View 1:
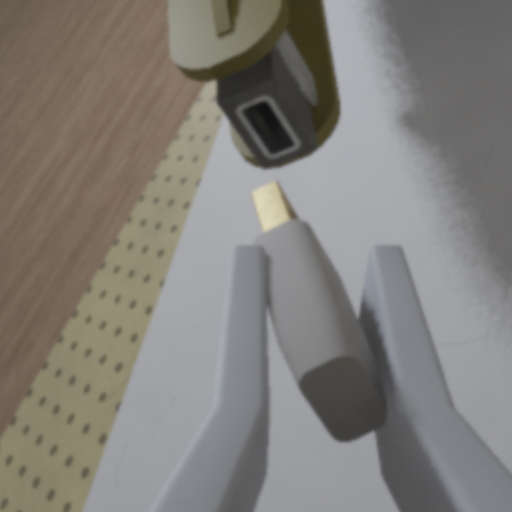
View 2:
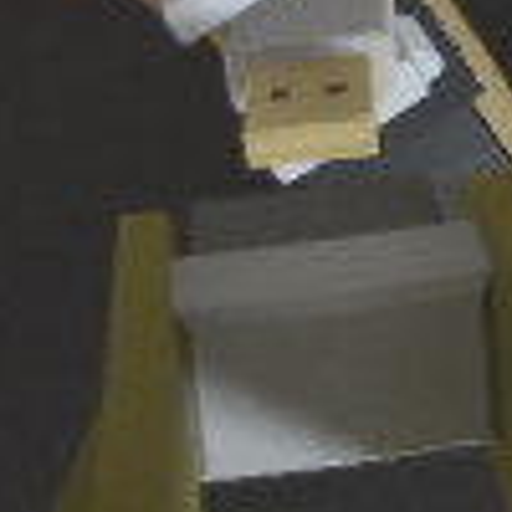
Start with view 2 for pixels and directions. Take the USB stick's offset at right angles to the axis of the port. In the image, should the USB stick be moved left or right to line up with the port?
Left
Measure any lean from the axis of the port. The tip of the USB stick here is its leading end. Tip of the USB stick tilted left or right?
Left
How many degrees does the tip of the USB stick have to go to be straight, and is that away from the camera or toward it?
10°, toward the camera
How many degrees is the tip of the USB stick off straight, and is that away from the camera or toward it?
10°, away from the camera
